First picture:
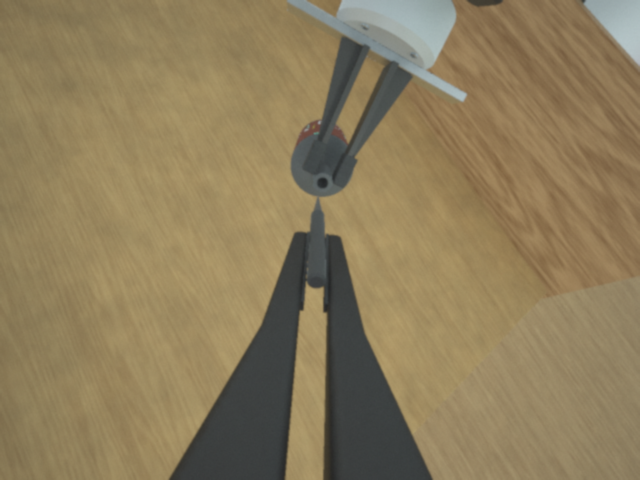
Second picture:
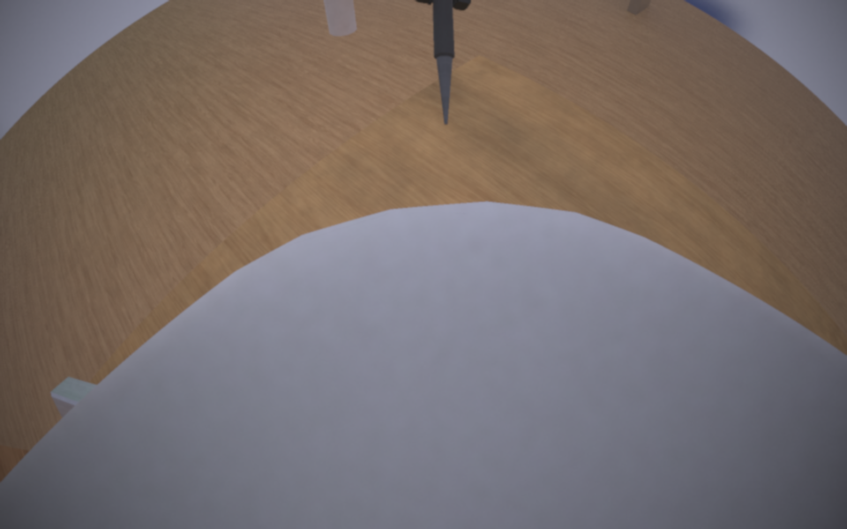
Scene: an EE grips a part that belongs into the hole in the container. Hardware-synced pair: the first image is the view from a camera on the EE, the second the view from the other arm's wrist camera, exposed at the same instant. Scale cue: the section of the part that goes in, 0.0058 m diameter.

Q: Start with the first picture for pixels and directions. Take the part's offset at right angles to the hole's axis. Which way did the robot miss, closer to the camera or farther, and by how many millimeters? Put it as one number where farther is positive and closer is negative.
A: -1.9 mm

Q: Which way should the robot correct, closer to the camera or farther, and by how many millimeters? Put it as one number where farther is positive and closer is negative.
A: +1.9 mm

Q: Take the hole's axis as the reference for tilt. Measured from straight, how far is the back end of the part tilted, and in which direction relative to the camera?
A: 1.6°, away from the camera

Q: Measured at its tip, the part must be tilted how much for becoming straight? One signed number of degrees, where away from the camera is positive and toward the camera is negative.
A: +1.6°

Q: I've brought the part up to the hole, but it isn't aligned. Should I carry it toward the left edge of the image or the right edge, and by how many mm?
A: The right edge, 3.0 mm

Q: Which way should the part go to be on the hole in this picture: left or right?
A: right
